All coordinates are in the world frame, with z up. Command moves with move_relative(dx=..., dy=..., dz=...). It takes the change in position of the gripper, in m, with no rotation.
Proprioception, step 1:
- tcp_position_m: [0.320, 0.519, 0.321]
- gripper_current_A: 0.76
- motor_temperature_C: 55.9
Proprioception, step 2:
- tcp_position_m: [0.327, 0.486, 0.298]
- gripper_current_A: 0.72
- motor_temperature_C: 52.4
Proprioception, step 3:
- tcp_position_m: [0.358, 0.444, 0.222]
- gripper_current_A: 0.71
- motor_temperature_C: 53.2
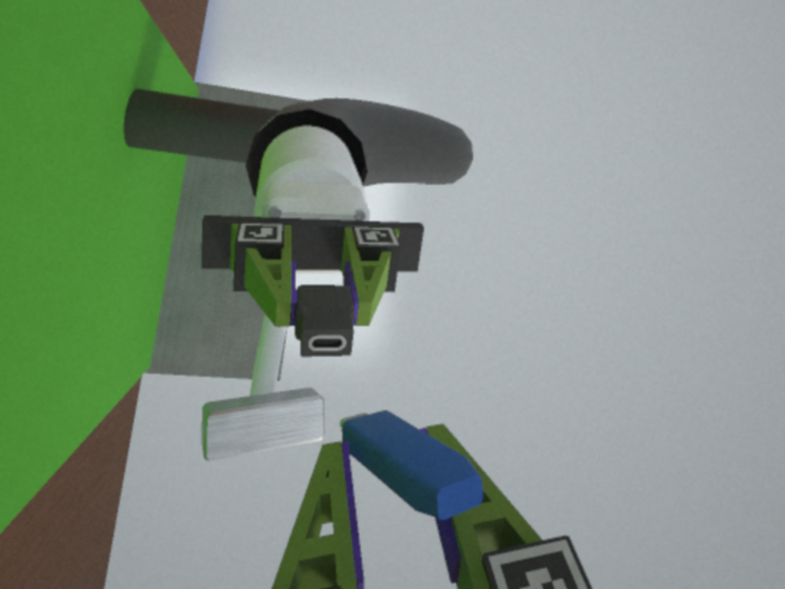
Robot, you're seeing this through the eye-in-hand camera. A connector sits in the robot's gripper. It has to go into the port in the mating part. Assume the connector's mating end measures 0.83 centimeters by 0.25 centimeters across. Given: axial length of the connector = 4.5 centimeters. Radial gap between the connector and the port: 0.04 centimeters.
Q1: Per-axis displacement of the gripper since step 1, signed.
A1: [0.038, -0.075, -0.099]
